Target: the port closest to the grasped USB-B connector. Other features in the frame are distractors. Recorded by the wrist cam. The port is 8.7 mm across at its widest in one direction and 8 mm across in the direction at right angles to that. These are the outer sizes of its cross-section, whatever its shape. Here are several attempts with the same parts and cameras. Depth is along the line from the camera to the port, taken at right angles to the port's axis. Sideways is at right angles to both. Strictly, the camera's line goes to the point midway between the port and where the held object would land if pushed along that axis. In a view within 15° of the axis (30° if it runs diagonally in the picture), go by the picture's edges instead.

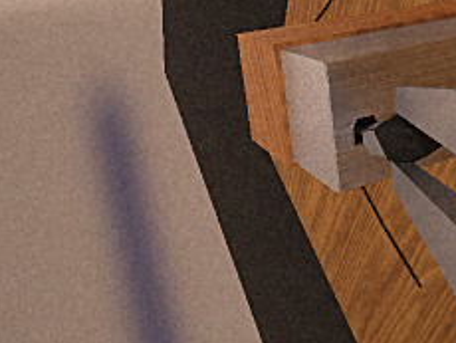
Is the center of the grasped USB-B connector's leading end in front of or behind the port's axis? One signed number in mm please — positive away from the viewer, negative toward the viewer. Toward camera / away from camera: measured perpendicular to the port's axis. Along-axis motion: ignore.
1.6

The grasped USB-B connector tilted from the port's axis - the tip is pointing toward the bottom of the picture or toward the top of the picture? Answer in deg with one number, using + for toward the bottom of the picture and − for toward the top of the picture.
12

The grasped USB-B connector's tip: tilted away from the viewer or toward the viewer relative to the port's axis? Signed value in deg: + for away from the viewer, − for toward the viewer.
8
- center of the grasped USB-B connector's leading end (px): (374, 137)

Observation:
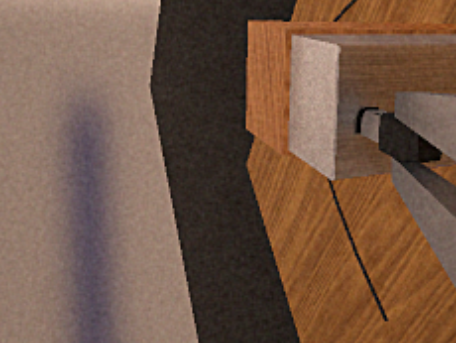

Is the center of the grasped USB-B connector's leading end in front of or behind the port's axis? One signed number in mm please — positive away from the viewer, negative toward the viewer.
0.0

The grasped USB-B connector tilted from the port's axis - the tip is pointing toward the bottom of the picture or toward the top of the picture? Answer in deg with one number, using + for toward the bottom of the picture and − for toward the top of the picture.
0

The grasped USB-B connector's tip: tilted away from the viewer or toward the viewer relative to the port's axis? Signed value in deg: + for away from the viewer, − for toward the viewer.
0
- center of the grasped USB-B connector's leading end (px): (372, 121)

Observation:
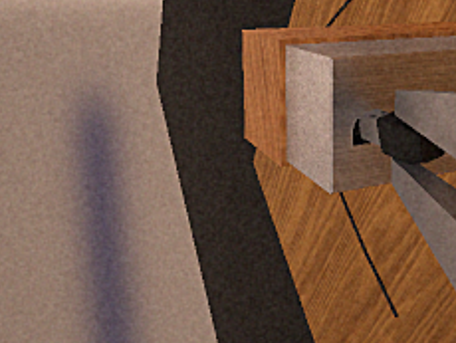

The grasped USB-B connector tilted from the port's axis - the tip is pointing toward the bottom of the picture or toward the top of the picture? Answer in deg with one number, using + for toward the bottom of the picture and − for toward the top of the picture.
2

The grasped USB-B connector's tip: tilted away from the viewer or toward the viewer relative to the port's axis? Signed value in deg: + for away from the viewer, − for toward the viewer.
-2
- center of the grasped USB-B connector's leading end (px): (369, 122)

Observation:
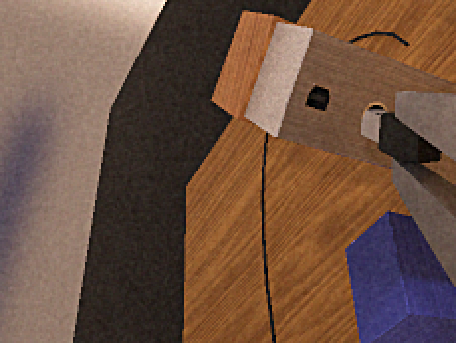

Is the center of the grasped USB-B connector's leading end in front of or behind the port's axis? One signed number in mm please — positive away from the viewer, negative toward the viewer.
-1.3

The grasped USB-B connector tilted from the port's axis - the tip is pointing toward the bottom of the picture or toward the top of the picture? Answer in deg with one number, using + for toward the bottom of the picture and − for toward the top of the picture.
0

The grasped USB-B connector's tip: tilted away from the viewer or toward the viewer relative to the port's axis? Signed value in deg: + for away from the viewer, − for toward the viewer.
0
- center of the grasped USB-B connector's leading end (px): (372, 121)
